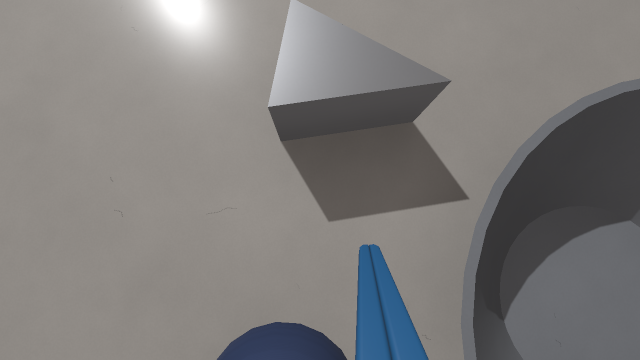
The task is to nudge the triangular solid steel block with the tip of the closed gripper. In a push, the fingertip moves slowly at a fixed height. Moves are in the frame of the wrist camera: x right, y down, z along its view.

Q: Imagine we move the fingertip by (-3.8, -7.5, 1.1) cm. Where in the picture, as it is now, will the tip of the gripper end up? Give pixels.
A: (264, 45)

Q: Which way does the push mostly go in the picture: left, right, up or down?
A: up

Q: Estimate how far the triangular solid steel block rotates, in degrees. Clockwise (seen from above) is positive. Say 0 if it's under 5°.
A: 45

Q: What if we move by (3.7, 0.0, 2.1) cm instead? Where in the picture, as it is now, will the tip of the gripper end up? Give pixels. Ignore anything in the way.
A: (449, 237)

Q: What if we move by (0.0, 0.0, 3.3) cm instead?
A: (356, 231)
